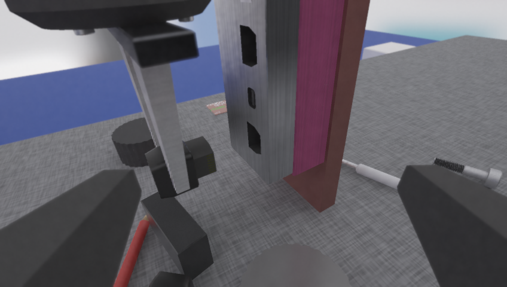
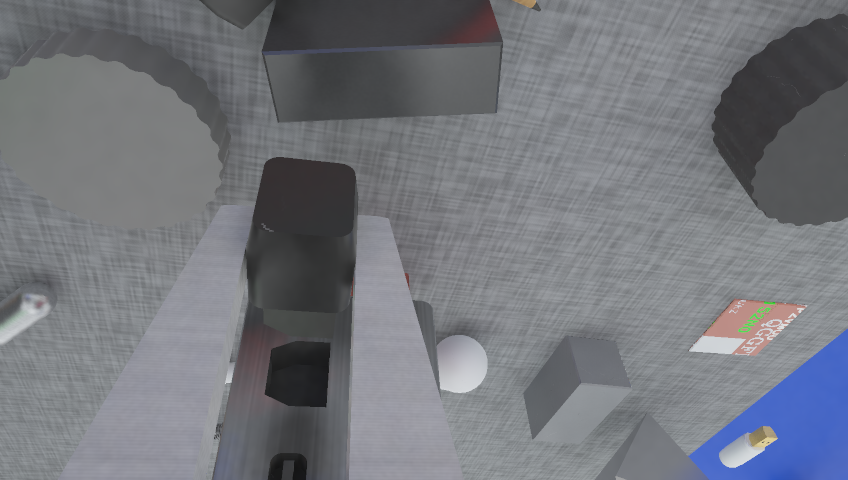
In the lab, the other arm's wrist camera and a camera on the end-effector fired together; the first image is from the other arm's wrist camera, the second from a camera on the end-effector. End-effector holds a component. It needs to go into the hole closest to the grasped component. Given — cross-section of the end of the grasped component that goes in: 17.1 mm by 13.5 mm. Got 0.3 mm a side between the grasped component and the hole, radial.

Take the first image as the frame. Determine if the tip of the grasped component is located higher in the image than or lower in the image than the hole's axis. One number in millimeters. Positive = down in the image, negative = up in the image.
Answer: -0.2
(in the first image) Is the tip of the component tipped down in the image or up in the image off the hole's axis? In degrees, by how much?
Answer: 0°
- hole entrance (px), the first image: [254, 139]
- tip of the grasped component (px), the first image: [210, 155]
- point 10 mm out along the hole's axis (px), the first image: [238, 145]
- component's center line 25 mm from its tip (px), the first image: [161, 173]
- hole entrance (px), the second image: [298, 372]
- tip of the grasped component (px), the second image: [301, 302]
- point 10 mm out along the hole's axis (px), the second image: [299, 348]
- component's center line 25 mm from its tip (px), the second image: [306, 212]
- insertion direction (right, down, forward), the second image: [-0.17, 0.70, 0.69]
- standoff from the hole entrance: 26.5 mm
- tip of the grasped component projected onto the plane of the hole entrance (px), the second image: [298, 373]
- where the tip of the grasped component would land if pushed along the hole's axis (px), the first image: [253, 139]
